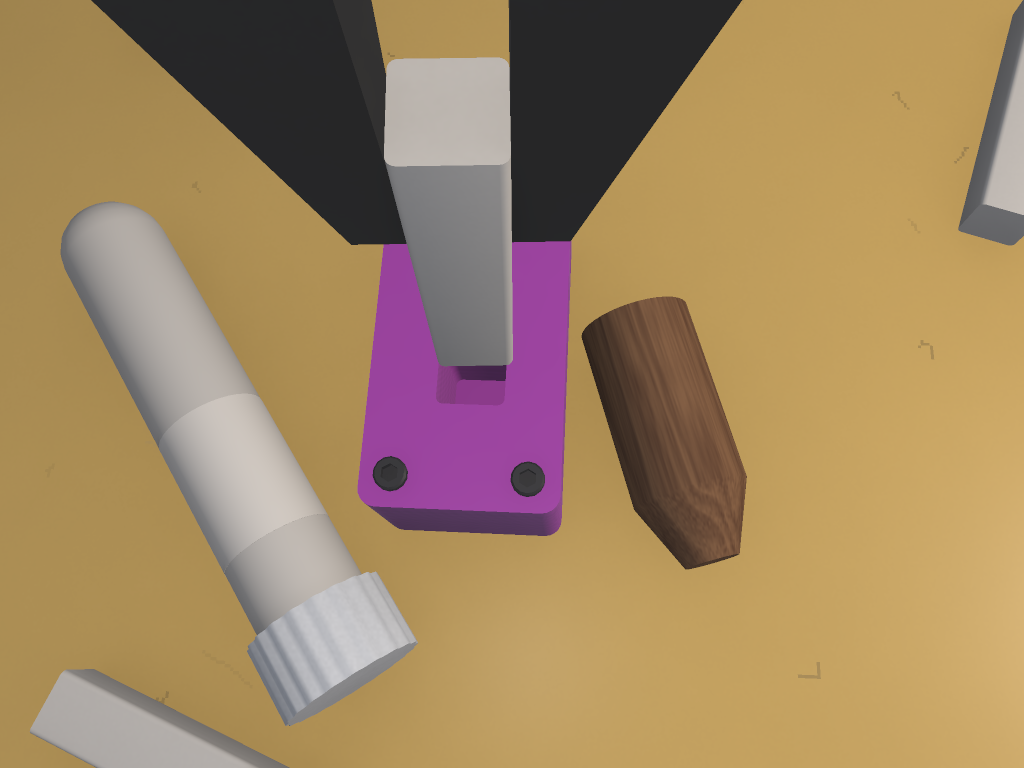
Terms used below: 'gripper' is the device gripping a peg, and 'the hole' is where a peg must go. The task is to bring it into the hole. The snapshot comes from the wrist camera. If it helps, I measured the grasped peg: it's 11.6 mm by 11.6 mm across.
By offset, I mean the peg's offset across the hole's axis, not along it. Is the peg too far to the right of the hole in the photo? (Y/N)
Y

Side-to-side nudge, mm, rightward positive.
-2.5 mm

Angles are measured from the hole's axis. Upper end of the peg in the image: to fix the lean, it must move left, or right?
left

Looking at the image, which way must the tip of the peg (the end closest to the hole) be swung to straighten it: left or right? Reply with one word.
right

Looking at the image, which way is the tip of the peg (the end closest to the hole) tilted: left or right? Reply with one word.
left

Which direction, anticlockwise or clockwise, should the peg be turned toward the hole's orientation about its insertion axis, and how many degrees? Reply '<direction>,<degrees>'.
clockwise,4

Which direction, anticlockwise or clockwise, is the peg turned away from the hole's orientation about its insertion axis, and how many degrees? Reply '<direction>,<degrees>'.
anticlockwise,4

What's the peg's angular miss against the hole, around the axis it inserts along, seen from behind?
4 degrees counterclockwise
